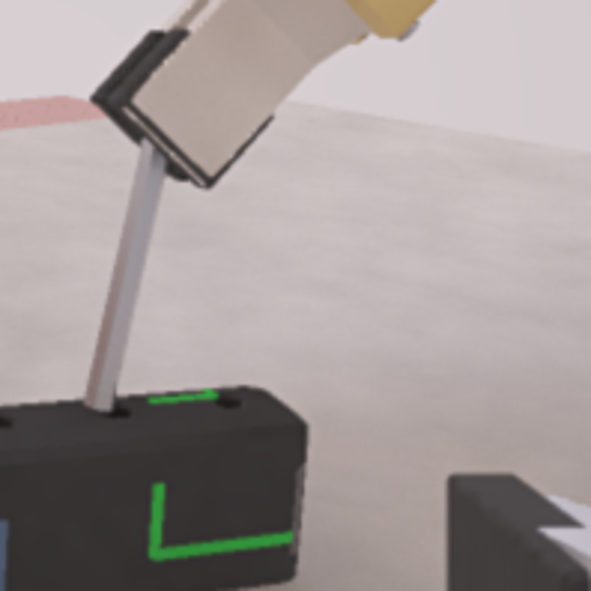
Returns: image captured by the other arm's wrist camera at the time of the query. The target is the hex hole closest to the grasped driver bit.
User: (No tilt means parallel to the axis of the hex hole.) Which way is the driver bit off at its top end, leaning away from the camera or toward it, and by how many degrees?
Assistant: Away from the camera, 10°
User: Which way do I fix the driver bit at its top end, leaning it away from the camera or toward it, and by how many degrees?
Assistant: Toward the camera, 10°
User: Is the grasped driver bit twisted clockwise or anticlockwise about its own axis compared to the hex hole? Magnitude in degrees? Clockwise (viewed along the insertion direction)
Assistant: Can't tell exactly from this view: somewhere between 26° clockwise and 17° anticlockwise. A closer look or another angle would help.
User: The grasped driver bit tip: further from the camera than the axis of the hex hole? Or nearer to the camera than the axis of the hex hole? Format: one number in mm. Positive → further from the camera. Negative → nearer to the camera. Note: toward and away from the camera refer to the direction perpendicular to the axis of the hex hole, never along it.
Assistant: -0.9
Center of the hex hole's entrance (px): (115, 410)
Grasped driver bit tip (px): (97, 408)
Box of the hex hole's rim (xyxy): [99, 404, 131, 417]
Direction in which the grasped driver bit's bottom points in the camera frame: [-0.22, 0.98, 0.01]
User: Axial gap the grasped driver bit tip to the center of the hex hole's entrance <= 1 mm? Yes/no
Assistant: Yes
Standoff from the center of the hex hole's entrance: 0.6 mm
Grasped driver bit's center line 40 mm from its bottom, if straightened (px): (110, 182)
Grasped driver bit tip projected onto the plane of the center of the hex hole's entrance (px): (97, 411)
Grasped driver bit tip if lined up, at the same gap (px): (115, 407)
